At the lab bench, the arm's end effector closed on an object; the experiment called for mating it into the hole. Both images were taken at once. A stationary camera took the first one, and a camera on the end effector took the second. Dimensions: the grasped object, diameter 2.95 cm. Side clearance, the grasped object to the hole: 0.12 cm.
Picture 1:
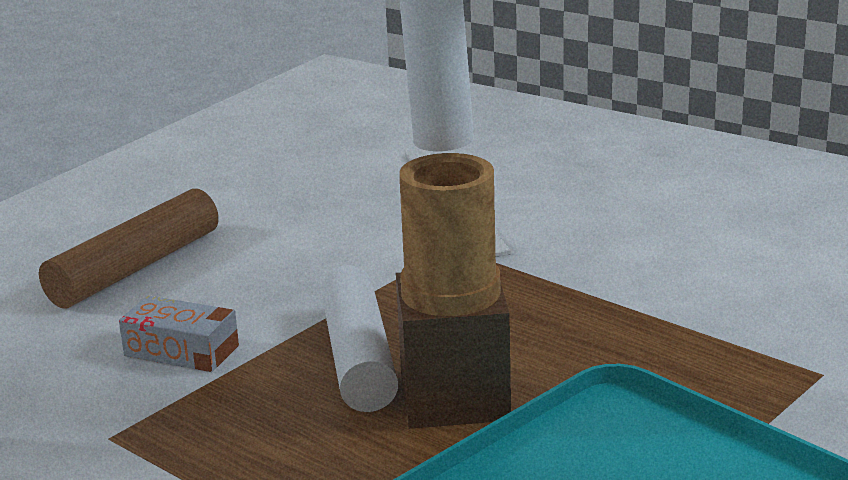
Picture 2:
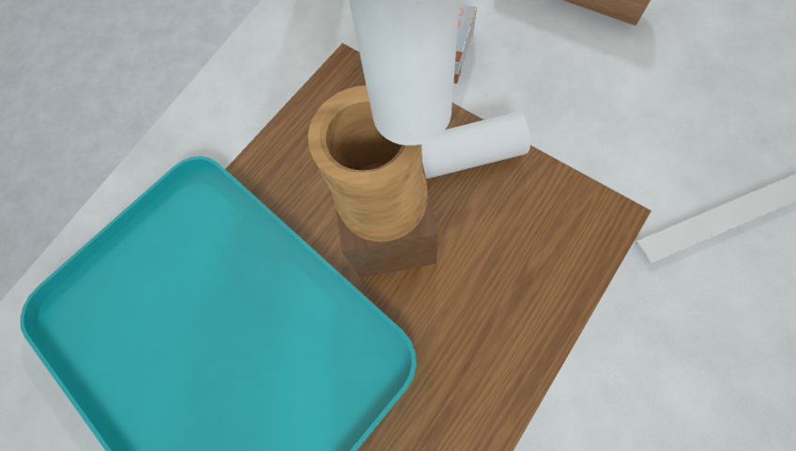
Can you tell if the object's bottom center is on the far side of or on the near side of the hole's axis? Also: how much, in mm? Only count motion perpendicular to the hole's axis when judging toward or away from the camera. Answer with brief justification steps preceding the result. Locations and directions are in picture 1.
Picture 1: bottom at (443, 139), hole at (446, 171)
Picture 2: bottom at (411, 112), hole at (364, 132)
Let g be the gap along the axis, d the offset away from picture 1's camera, and s the offset to the right in picture 1
s ≈ -0.8 mm
In picture 1 it looks 15.3 mm out along the axis: 0.92 g + 0.39 d = 15.3
In picture 2 it looks 19.3 mm across the axis (right is positive): 0.99 d - 0.17 s = 19.3
Solving: g = 8.4 mm, d = 19.4 mm
Answer: far side, 19.4 mm

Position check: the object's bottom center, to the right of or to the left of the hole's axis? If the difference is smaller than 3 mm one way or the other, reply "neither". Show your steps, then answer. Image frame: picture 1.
Bottom at (443, 139), hole at (446, 171)
Gap along the axis ≈ 8.3 mm
Pushed straight in, it lands at (444, 155)
Its miss has a component of 1.6 px left
Scale that way ≈ 2.07 px/mm
Offset = 1.6 / 2.07 = 0.8 mm
Answer: neither

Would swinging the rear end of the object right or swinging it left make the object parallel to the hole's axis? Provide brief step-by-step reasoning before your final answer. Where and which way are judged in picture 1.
Bottom at (443, 139)
50 mm back along its center line: (434, 41)
If it were straight, that would be at (440, 41)
The difference has a component of 5.3 px left
At about 2.12 px/mm, that's 5.3 / 2.12 = 2.5 mm
Its rear end leans asin(2.5 / 50) = 3° that way, so its bottom points right
Answer: right

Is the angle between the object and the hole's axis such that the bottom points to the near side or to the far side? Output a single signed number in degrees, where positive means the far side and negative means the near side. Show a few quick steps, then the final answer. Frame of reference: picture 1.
Bottom at (443, 139)
50 mm back along its center line: (434, 41)
If it were straight, that would be at (440, 41)
The difference has a component of 0.2 px to the far side
At about 0.66 px/mm, that's 0.2 / 0.66 = 0.3 mm
Its rear end leans asin(0.3 / 50) = 0° that way
Answer: 0

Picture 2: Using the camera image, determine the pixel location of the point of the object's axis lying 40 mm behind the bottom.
(406, 21)

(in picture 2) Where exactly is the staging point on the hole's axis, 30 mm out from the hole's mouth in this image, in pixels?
(350, 81)

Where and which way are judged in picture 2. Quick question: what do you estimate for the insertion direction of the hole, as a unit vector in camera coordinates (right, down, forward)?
[0.07, 0.34, 0.94]

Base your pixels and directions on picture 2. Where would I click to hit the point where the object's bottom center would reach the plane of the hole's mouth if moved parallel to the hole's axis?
(412, 124)

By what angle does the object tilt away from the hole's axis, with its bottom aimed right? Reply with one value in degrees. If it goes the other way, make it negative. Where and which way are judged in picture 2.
-1
